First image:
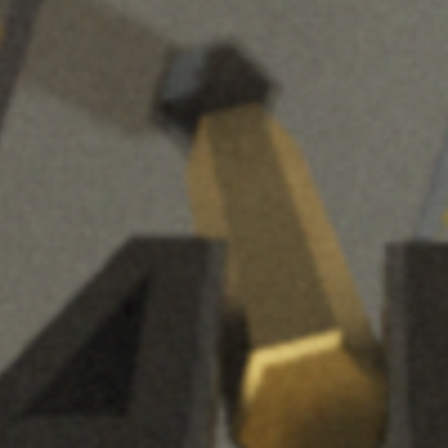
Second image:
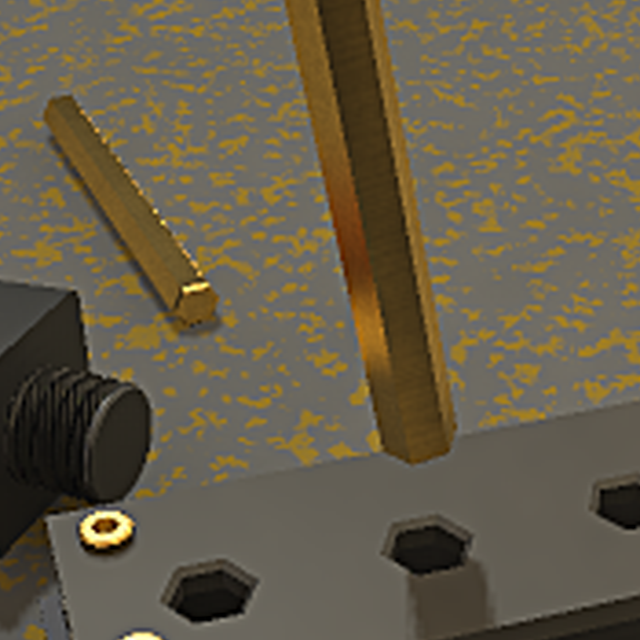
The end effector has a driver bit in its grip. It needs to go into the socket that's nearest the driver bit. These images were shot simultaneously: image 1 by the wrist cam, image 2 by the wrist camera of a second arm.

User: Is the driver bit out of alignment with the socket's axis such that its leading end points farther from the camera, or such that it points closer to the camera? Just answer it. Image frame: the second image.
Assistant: Farther
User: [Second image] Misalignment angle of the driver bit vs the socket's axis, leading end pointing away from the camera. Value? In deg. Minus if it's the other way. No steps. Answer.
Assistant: 2
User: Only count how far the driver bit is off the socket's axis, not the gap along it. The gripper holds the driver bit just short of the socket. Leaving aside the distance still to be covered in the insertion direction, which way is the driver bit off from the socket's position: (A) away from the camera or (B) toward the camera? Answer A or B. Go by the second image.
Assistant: A
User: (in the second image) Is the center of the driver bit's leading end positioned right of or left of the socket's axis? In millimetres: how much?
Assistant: 1 mm left
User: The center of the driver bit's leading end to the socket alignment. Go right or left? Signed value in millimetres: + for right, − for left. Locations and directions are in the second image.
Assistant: 1
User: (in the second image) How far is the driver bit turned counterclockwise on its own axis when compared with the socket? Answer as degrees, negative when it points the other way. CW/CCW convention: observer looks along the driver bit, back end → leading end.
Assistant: 0
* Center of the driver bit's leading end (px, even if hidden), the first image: [241, 156]
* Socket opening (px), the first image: [214, 101]
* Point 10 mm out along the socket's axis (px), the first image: [211, 142]
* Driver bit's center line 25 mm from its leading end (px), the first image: [259, 221]
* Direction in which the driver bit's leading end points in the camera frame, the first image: [-0.16, 0.04, 0.99]
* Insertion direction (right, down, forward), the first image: [-0.10, -0.10, 0.99]
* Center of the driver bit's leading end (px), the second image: [420, 443]
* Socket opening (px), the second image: [427, 544]
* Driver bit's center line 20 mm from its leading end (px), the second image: [386, 271]
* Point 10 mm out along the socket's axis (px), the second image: [427, 464]
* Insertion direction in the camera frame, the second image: [0.00, 0.80, 0.60]
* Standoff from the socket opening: 11 mm
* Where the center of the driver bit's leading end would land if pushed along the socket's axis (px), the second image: [421, 531]
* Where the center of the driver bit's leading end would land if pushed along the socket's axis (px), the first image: [243, 109]
